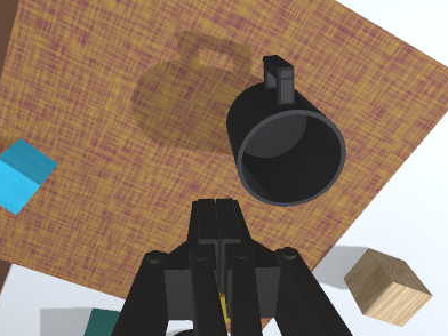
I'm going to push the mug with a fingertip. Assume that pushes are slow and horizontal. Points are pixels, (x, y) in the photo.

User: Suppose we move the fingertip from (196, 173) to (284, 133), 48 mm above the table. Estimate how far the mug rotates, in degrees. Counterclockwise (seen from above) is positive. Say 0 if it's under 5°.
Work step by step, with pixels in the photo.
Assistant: In the photo, it goes mostly right.
The center of mass is at (275, 130). Projected to the push's height, it's at (279, 135).
The push's line passes through the center of mass.
Pushing right, through the center of mass, slides it with almost no turn.
Answer: 0
